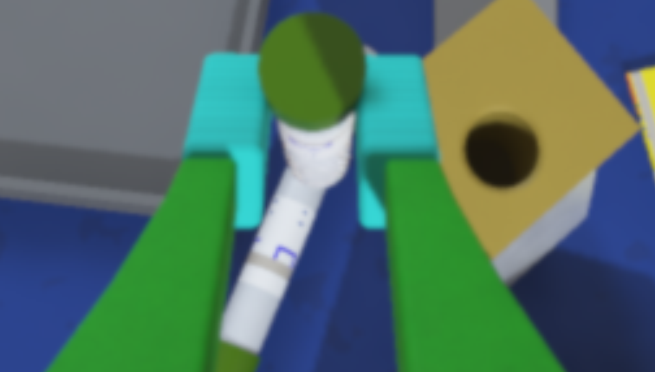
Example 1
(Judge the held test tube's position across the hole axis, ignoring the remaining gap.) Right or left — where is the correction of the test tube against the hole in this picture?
Right
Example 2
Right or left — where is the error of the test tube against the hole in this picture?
Left
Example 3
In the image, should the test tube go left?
No
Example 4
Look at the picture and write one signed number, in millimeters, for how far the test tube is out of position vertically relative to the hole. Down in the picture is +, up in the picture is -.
+2.1 mm
